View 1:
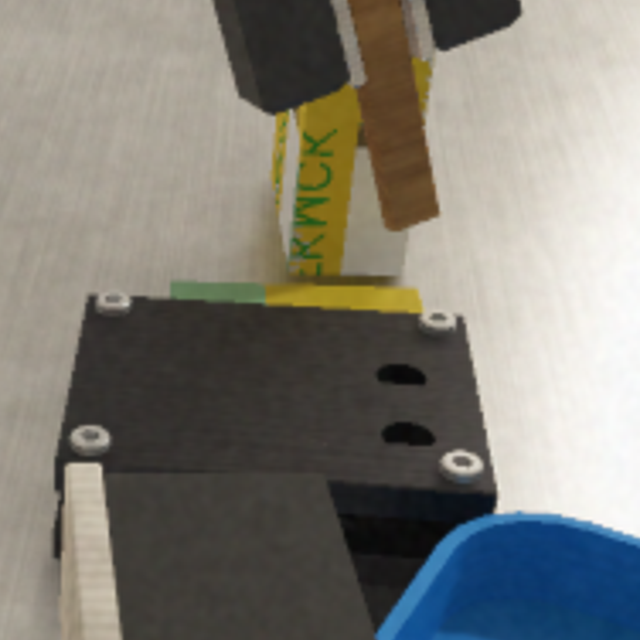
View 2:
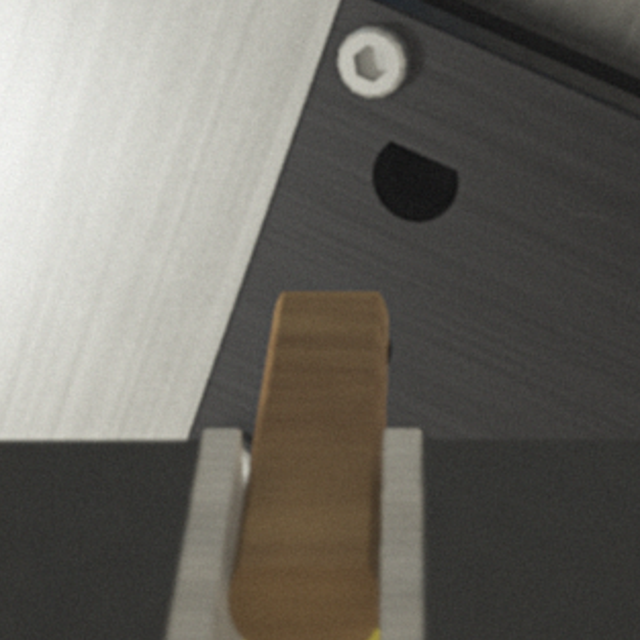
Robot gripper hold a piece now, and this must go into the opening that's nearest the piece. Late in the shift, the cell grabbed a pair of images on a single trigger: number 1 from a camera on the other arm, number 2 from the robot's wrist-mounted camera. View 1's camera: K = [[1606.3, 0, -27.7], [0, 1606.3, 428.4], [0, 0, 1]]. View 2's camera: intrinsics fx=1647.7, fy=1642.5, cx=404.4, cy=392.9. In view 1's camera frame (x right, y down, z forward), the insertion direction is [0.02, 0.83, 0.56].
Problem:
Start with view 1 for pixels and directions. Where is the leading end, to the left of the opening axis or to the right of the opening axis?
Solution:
left

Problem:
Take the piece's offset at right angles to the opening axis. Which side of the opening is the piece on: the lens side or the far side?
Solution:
the lens side

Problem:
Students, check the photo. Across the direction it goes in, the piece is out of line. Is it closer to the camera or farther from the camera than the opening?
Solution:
Closer

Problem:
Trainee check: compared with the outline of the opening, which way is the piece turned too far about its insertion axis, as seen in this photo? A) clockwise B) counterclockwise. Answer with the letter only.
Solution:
B
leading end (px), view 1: x=411, y=218
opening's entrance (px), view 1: x=408, y=436
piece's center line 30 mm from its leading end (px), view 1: x=376, y=38
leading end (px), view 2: x=331, y=320
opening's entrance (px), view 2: x=415, y=179
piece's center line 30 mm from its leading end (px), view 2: x=311, y=533
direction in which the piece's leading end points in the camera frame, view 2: [0.00, -0.46, 0.89]
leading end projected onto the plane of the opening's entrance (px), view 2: x=462, y=191
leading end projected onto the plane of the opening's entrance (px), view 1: x=379, y=437
